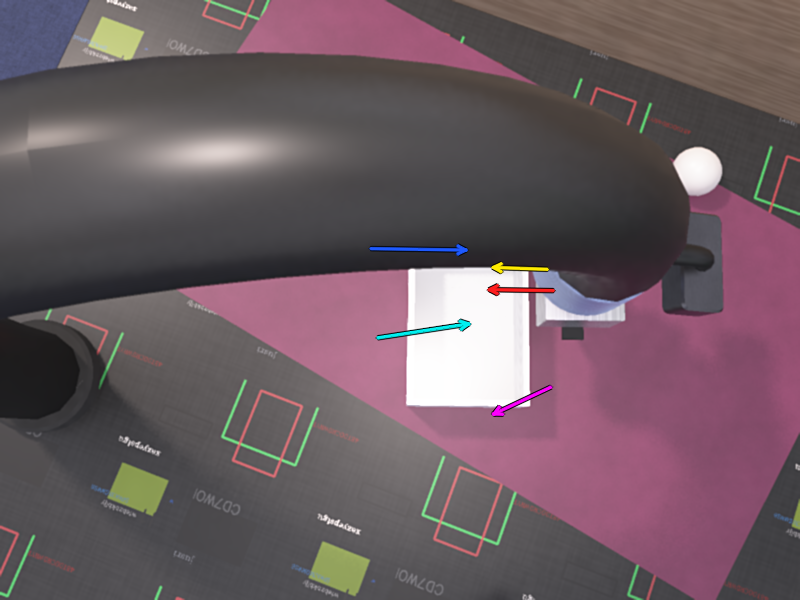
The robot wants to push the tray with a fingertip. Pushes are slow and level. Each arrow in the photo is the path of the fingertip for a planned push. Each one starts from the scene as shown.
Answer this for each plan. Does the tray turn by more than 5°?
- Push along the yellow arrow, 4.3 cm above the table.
Yes.
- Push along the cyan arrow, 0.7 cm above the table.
No.
